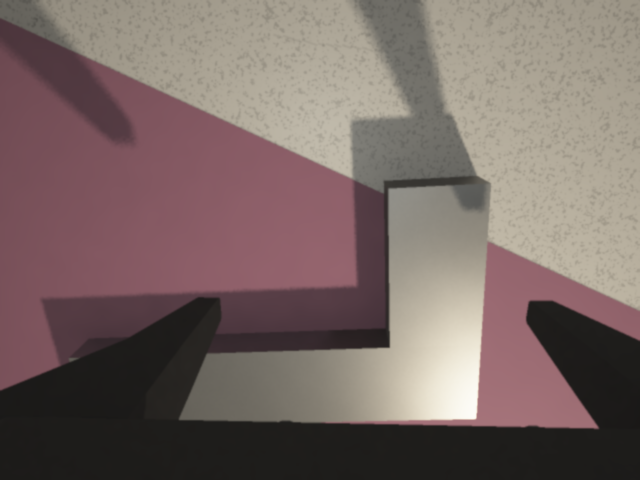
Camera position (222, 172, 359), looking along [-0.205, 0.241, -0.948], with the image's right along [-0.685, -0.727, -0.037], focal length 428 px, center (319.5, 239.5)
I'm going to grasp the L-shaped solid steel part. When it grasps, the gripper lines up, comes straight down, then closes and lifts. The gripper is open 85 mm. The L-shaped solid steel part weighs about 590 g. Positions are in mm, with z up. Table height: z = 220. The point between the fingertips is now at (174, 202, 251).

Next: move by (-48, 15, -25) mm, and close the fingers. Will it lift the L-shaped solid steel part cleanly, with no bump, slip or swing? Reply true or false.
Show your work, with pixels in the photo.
Open fingertips: (307, 387) and (542, 392)
Their height above the table: 7 mm
Way in: a finger hits the L-shaped solid steel part at (293, 405).
Answer: false
